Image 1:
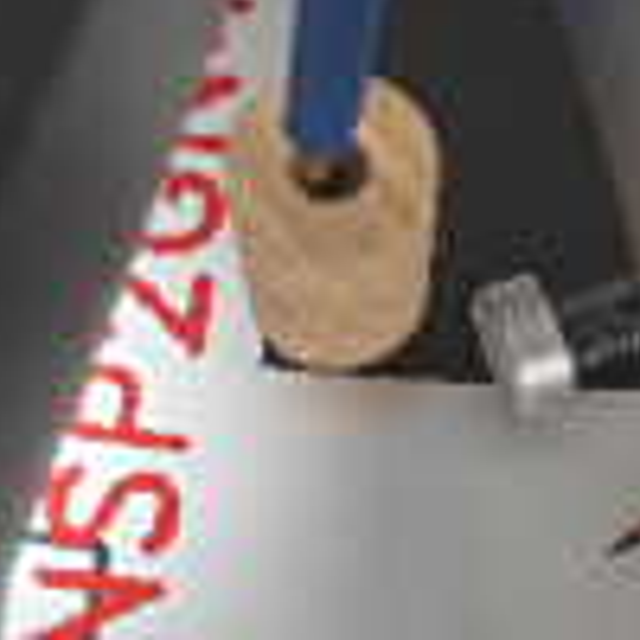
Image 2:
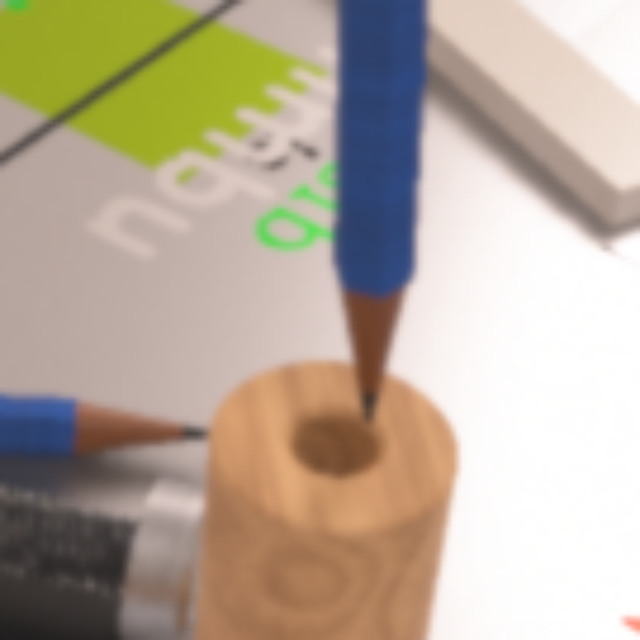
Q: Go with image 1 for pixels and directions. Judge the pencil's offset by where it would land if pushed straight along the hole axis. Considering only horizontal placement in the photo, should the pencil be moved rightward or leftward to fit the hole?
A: It should be moved rightward.

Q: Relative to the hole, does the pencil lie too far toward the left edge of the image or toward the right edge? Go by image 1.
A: It lies too far toward the left edge.

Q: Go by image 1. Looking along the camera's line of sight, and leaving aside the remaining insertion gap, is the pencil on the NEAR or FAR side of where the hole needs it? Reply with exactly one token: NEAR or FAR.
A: NEAR

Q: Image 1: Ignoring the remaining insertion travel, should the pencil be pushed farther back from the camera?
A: Yes.

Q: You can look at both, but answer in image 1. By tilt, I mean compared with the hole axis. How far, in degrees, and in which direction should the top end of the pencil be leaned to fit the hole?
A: 4° to the left
